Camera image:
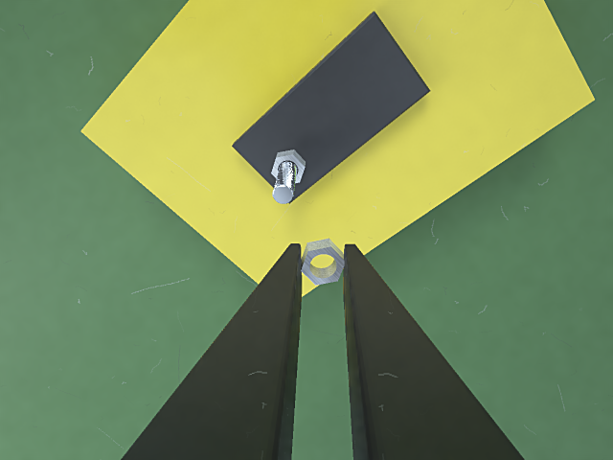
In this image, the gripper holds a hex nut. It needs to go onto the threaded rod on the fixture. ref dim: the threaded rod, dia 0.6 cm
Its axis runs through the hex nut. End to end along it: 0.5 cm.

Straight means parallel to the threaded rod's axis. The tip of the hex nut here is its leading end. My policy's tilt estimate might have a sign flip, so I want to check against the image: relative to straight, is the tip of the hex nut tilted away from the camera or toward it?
The tip is tilted away from the camera.
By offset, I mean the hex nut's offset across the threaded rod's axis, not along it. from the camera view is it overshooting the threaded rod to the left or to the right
to the right
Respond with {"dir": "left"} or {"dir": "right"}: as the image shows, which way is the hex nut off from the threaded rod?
{"dir": "right"}
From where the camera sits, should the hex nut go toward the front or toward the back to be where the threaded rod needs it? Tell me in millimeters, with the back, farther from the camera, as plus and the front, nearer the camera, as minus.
-8.3 mm
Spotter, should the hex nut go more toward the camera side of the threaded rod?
Yes
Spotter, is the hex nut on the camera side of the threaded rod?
No
